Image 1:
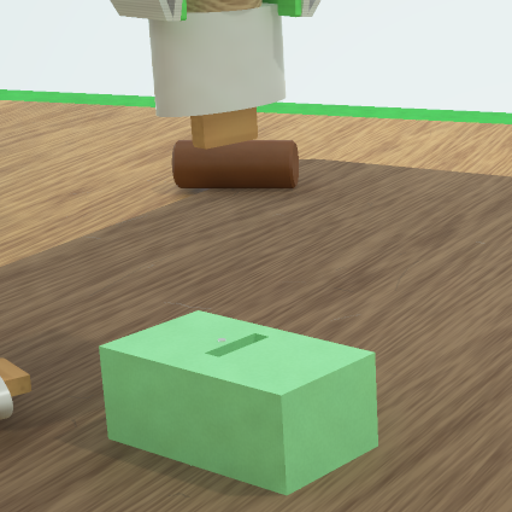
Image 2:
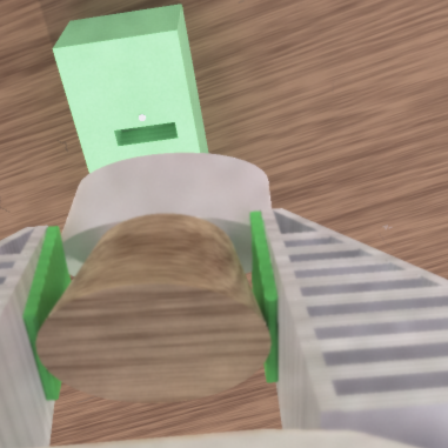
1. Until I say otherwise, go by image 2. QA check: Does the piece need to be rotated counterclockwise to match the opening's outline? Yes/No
Yes
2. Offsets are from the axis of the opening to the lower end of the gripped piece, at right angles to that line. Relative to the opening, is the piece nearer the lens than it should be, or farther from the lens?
Nearer
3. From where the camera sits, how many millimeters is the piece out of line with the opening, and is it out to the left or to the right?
8.4 mm, to the right
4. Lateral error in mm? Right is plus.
8.4 mm
